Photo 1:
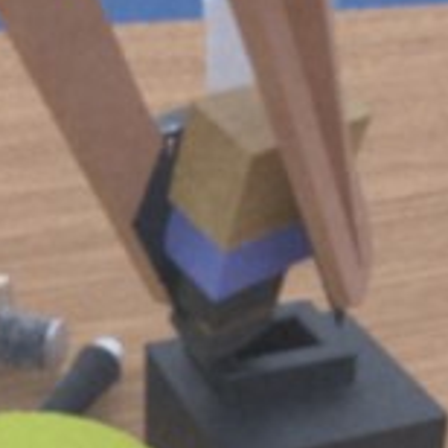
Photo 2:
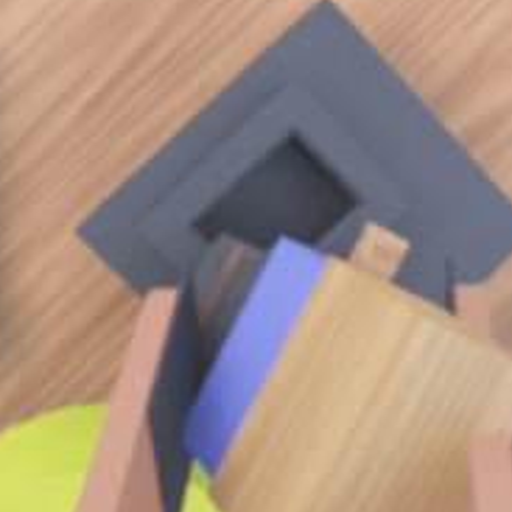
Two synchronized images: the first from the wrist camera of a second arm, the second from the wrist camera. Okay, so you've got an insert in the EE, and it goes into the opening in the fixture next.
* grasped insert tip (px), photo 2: (216, 295)
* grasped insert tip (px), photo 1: (213, 342)
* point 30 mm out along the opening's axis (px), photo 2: (302, 228)
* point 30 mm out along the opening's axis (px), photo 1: (277, 221)
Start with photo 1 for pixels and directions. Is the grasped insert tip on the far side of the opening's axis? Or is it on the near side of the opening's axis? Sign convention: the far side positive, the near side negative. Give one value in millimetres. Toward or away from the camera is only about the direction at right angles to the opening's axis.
-8
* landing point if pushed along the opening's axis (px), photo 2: (215, 293)
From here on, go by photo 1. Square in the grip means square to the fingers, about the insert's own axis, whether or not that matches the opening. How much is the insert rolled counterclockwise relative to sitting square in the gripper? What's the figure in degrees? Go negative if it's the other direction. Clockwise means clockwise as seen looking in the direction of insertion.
-32.2
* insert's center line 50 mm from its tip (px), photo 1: (263, 177)
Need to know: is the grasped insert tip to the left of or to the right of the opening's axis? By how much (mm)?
left, 13 mm
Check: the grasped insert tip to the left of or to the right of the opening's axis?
left
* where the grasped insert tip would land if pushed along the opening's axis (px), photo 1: (213, 349)
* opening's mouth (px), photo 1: (270, 334)
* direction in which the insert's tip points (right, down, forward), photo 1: [-0.25, 0.70, 0.67]
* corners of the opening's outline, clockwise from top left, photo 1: (217, 327), (296, 313), (324, 342), (241, 358)
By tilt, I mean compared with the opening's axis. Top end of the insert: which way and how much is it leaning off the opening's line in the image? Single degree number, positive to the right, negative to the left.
10.5°
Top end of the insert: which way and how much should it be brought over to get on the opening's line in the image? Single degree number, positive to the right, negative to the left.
-10.5°
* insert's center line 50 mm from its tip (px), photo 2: (348, 419)
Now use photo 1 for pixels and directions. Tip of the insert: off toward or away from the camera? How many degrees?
Away, 15.4°
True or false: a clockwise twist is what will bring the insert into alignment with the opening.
True
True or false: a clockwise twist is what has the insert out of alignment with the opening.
False
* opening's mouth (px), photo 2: (278, 216)
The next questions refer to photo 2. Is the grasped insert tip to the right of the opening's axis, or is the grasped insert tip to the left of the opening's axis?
left
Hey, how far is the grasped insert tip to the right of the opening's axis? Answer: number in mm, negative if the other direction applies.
-10
